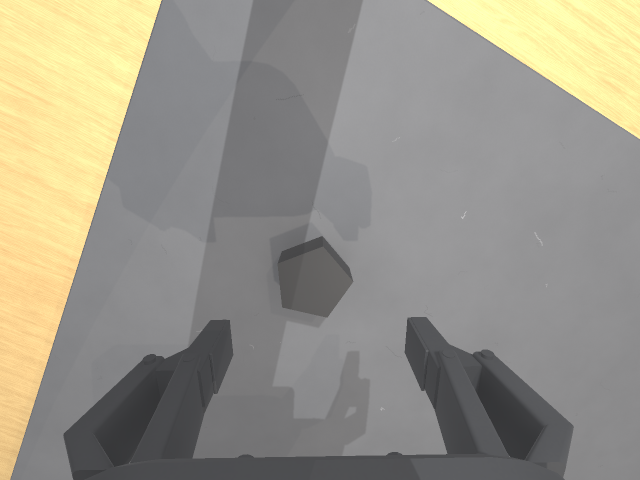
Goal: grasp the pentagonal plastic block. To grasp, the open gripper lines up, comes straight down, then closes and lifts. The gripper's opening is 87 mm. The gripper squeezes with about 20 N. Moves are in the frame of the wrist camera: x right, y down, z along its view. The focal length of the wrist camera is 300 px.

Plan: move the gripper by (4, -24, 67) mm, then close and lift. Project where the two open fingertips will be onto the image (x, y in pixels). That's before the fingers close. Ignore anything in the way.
(264, 274) and (384, 273)

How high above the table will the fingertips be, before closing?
17 mm

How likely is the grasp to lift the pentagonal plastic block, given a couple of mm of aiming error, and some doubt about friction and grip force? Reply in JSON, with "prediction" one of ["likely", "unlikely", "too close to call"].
{"prediction": "likely"}

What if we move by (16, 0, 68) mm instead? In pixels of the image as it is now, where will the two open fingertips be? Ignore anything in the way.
(281, 307) and (400, 305)

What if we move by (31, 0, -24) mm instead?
(289, 355) and (495, 353)

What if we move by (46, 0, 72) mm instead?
(322, 305) and (439, 304)

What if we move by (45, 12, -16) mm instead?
(323, 377) and (518, 374)

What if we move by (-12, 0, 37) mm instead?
(230, 318) and (370, 316)

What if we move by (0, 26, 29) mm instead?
(246, 365) and (391, 363)

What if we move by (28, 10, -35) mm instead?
(277, 394) and (505, 391)
